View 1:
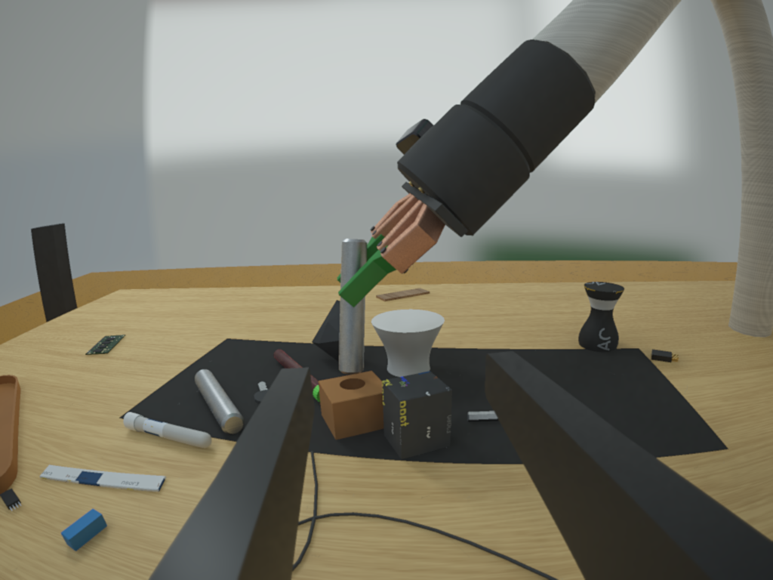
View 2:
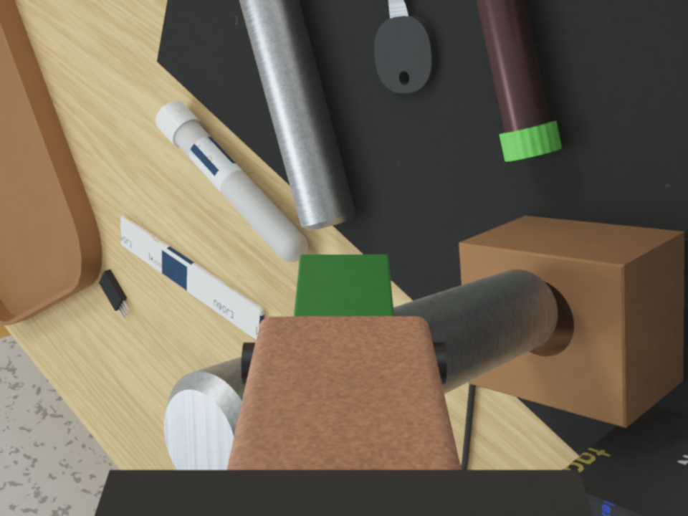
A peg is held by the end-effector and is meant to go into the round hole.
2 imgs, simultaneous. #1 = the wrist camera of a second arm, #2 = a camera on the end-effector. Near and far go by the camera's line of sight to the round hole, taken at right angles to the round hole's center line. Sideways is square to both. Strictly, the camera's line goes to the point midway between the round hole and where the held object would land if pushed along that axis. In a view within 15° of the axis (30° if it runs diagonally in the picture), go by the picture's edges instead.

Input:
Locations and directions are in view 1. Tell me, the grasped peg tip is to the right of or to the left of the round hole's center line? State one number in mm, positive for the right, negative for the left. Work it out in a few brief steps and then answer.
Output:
Leading end at [351, 371], round hole at [352, 383]
Gap along the axis ≈ 7.5 mm
Pushed straight in, it lands at [351, 380]
Its miss has a component of 0.4 px to the left
Scale that way ≈ 1.35 px/mm
Offset = 0.4 / 1.35 = 0.3 mm
Answer: -0.3
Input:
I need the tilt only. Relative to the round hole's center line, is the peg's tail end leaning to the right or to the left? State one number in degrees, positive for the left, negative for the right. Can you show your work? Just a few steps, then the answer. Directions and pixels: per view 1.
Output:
Leading end at [351, 371]
50 mm back along its center line: [352, 304]
If it were straight, that would be at [347, 307]
The difference has a component of 5.7 px to the right
At about 1.4 px/mm, that's 5.7 / 1.4 = 4.1 mm
Its tail end leans asin(4.1 / 50) = 5° that way, so its leading end points to the left
Answer: -5
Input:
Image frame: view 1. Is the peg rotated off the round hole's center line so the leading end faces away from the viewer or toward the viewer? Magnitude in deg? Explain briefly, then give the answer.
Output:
If it were straight, the peg would be seen about 65° from end-on
It's seen about 75° from end-on
Its tail end leans 75 - 65 = 10° away from the viewer, so its leading end points toward the viewer
Answer: Toward, 10 deg
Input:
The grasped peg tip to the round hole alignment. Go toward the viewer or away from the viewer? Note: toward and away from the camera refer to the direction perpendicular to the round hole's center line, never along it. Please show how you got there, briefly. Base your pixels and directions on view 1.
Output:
View 1: leading end at [351, 371], round hole at [352, 383]
View 2: leading end at [523, 307], round hole at [537, 317]
Let g be the gap along the axis, d the offset away from view 1's camera, and s the offset to the right in view 1
s ≈ -0.3 mm
In view 1 it looks 9.0 mm out along the axis: 0.9 g + 0.45 d = 9.0
In view 2 it looks 1.6 mm out along the axis: 0.62 g - 0.61 d - 0.49 s = 1.6
Solving: g = 7.4 mm, d = 5.2 mm
Answer: Toward
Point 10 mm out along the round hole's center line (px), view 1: [351, 371]
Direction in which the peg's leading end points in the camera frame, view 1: [-0.03, 1.00, 0.07]
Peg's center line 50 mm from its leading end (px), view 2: [397, 359]
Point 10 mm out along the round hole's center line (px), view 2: [513, 331]
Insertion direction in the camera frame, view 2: [0.70, -0.26, 0.66]
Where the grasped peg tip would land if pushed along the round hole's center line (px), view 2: [541, 298]
